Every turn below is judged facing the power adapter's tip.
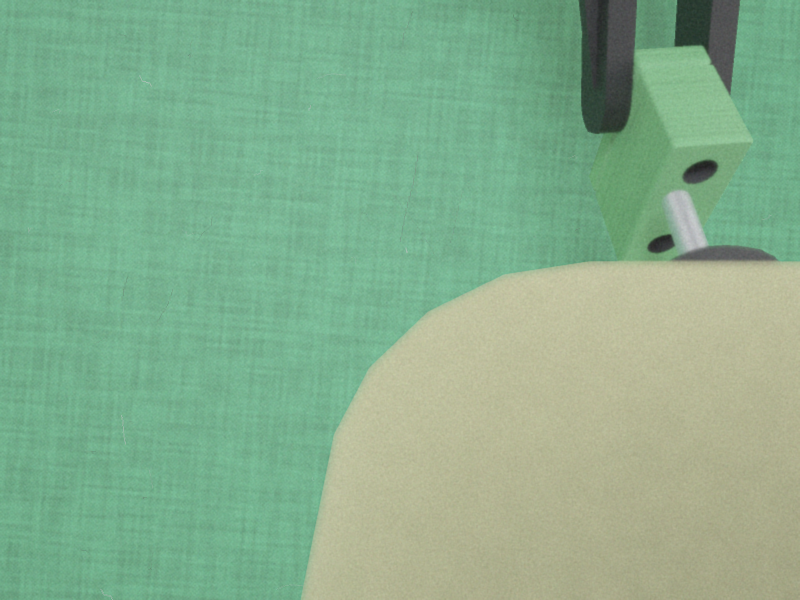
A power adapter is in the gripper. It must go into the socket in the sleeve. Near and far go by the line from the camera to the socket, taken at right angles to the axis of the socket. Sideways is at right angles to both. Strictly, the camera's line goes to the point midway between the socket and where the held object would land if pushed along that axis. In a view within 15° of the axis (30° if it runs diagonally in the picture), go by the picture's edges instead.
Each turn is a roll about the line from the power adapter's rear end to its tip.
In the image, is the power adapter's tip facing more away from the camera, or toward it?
away
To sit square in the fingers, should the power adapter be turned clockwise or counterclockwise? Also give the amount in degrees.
clockwise, 3°
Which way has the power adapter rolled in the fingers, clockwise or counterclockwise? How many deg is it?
counterclockwise, 3°
